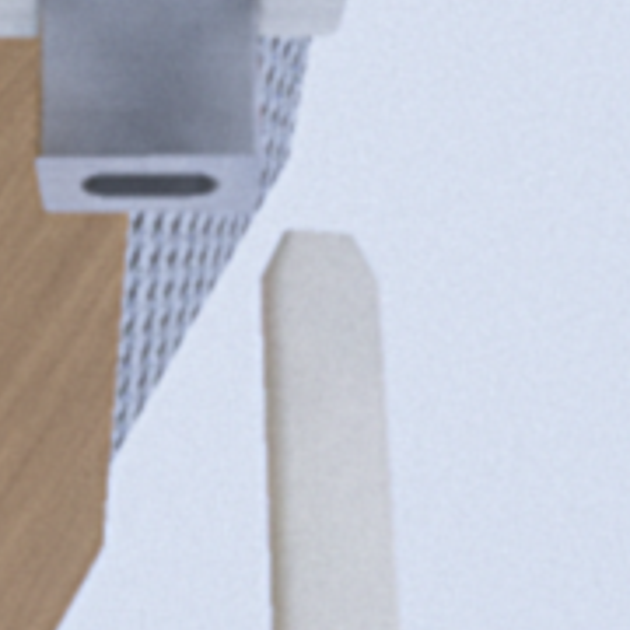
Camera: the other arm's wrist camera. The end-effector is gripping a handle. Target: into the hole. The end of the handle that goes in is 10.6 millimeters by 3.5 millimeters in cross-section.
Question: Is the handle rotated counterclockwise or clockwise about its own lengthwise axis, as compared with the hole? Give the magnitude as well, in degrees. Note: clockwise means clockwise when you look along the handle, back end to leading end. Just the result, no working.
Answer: clockwise, 19°

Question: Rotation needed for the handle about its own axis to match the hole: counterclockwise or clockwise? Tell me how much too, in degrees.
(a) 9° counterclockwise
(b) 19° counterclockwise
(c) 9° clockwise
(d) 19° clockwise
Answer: b

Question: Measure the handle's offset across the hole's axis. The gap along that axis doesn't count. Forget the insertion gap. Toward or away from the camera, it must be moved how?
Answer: Away from the camera

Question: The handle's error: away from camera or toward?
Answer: Toward the camera.
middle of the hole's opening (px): (150, 185)
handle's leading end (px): (318, 234)
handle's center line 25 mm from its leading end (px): (332, 539)
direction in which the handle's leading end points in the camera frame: [-0.02, -0.95, 0.31]
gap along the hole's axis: 7.1 mm
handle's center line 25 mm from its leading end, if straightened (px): (334, 537)
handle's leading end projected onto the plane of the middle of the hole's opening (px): (314, 156)
